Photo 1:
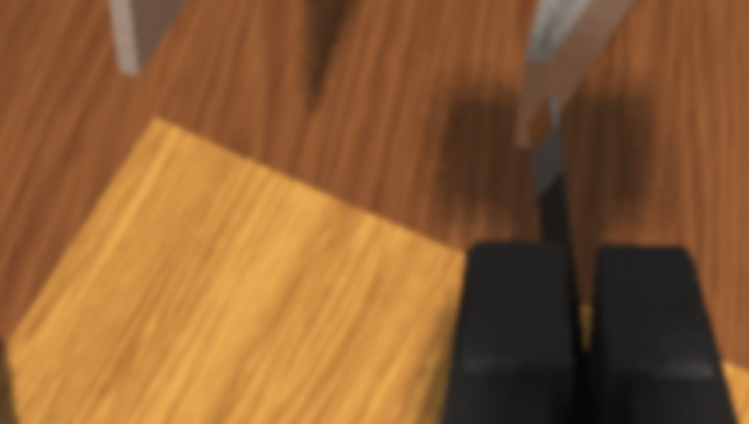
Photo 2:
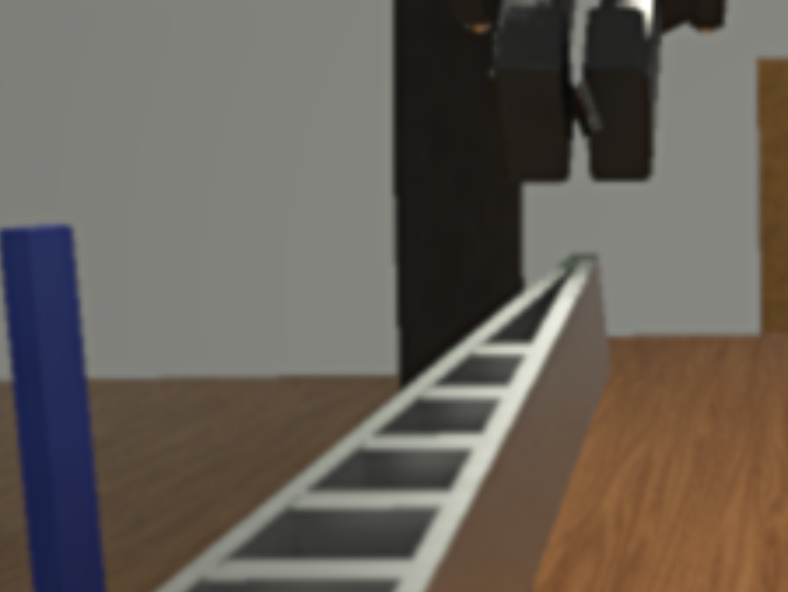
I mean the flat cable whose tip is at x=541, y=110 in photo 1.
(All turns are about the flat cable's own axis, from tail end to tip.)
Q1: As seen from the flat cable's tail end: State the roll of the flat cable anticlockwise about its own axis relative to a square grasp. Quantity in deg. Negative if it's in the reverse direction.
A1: -18.3
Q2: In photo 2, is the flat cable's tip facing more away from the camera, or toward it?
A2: Toward
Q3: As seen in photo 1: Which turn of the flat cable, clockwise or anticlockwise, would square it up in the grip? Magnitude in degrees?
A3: 18.3° anticlockwise
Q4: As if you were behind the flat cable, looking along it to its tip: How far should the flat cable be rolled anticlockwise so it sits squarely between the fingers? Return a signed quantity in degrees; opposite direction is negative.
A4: 18.3
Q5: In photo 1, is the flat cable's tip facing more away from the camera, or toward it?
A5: Away
